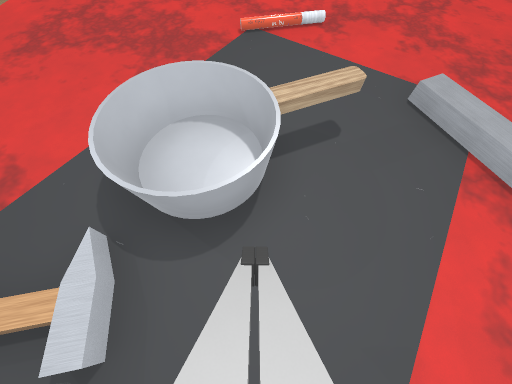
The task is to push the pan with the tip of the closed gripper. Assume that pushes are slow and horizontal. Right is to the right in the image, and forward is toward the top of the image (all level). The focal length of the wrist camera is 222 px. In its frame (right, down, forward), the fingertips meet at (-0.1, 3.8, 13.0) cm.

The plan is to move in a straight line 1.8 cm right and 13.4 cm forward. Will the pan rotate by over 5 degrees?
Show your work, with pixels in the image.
The push goes from (255, 257) to (276, 102).
In the image, it goes mostly up.
The center of mass is at (203, 144). Projected to the push's height, it's at (195, 118).
The push's line passes right of the center of mass.
Pushing up, right of the center of mass, turns it counterclockwise.
Answer: Yes.

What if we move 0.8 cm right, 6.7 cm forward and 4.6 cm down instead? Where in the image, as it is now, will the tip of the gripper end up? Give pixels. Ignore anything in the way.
(263, 194)

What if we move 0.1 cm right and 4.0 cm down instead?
(255, 269)

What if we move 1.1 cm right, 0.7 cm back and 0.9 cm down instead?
(273, 272)

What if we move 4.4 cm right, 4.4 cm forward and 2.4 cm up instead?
(329, 172)
